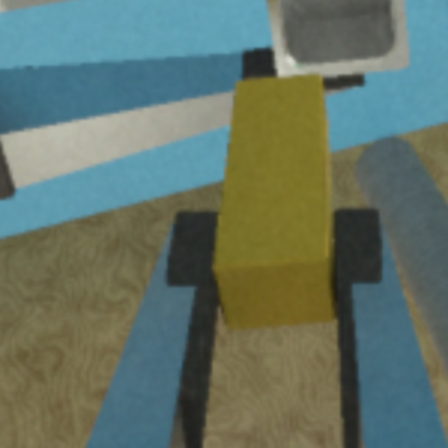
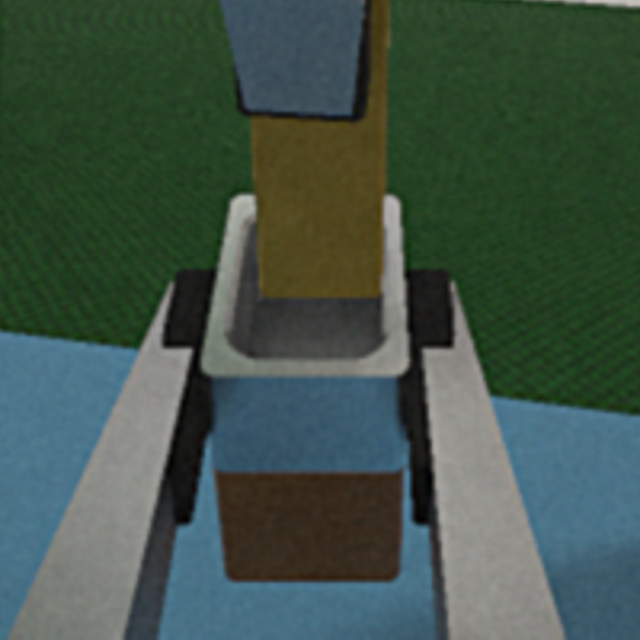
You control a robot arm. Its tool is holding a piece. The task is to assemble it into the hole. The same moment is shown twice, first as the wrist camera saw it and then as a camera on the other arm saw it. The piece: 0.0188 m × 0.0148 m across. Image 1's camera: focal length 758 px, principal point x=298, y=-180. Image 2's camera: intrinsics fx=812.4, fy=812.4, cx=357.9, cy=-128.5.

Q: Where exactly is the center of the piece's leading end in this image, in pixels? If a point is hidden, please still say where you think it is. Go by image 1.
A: x=282, y=102

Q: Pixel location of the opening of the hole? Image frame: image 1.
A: x=338, y=25

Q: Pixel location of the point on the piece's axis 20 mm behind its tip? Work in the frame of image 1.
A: x=279, y=173

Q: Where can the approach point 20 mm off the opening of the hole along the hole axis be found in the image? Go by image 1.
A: x=342, y=78

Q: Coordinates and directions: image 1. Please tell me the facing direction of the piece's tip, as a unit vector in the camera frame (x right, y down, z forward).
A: [0.00, -0.33, 0.94]

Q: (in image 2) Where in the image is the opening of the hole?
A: x=310, y=274

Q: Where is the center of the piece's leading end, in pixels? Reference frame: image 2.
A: x=324, y=238

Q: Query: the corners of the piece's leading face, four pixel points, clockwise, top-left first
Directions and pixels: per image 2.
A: x=278, y=187, x=375, y=187, x=378, y=296, x=264, y=296

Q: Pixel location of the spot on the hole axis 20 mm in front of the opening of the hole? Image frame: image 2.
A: x=307, y=175

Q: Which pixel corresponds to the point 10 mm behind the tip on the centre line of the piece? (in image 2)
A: x=323, y=178

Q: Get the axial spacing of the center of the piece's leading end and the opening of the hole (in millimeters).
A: 22

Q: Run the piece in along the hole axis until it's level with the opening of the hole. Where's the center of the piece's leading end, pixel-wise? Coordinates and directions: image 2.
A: x=326, y=355

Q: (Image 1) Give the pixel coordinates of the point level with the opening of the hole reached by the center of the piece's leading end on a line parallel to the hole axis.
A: x=284, y=41

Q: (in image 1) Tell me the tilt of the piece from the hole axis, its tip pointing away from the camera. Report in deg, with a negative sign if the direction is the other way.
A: 0

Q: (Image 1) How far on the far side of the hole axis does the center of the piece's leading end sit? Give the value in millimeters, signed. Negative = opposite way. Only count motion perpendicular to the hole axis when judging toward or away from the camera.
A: 4

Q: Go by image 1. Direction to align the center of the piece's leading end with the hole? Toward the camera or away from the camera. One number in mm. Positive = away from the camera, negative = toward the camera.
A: -4

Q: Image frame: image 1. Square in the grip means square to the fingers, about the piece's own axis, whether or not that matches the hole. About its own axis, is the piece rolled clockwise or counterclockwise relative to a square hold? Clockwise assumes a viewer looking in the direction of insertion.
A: counterclockwise

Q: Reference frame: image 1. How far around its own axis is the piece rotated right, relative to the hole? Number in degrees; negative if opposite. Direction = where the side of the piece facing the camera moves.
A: 0

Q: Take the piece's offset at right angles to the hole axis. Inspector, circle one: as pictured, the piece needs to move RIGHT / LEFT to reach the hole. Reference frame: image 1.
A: Right

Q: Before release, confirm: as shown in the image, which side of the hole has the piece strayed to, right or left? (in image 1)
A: Left
